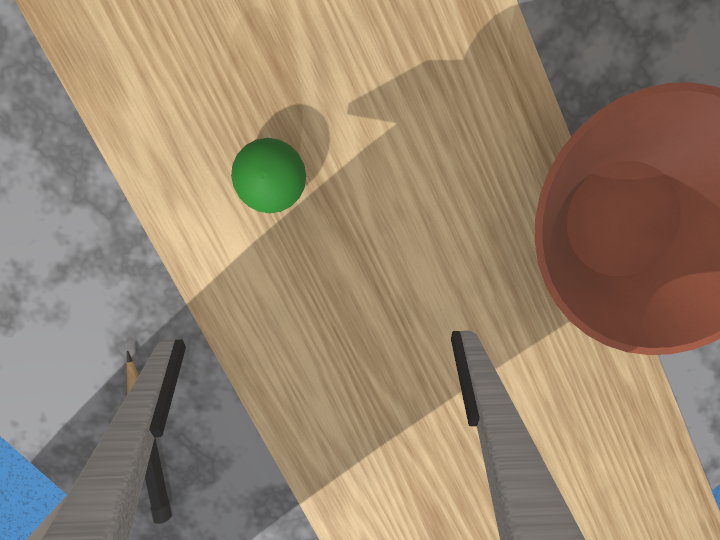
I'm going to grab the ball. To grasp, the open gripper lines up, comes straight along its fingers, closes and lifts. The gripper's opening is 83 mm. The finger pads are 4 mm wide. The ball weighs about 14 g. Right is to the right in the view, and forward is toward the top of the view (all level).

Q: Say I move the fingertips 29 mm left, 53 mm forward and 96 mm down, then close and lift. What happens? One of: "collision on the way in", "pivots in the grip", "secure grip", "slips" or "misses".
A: secure grip

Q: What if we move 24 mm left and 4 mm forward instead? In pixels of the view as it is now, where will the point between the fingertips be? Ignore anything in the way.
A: [240, 327]

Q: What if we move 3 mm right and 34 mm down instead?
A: [330, 311]
